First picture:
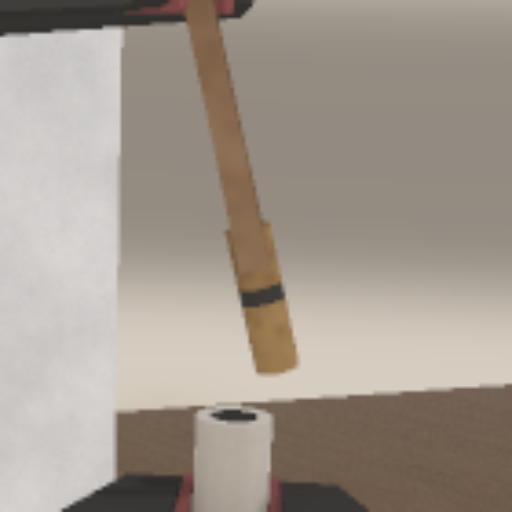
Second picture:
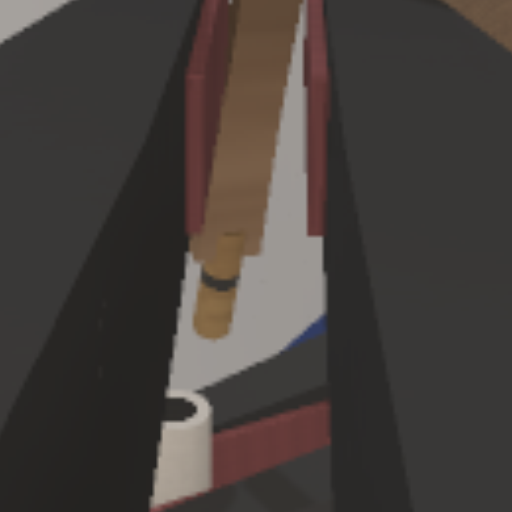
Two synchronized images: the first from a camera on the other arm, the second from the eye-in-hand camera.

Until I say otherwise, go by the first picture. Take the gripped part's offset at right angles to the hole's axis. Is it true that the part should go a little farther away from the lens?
Yes

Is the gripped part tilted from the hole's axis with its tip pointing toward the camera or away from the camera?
Away

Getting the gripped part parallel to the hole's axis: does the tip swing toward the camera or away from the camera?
Toward

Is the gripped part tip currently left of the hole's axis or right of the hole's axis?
Right

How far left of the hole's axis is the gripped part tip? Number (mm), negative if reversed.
-3.5

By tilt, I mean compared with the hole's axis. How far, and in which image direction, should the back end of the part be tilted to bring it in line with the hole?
15.0° to the right

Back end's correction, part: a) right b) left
a

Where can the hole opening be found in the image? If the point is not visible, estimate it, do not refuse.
(234,416)

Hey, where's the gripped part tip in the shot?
(277,368)

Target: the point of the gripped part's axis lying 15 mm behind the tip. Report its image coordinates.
(239,190)

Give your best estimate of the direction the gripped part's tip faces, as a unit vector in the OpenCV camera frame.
[0.22, 0.93, 0.29]

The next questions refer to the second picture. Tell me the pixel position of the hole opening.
(174,409)

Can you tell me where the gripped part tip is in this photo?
(211,327)

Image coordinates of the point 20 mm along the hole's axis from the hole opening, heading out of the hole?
(174,204)

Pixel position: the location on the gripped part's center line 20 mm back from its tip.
(240,151)

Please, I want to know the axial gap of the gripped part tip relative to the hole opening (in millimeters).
5.6

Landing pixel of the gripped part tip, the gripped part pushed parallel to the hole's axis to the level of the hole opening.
(210,381)

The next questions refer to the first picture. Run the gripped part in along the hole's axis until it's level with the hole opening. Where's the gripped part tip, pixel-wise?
(274,433)

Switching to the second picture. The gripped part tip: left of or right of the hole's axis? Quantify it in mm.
3.4 mm right
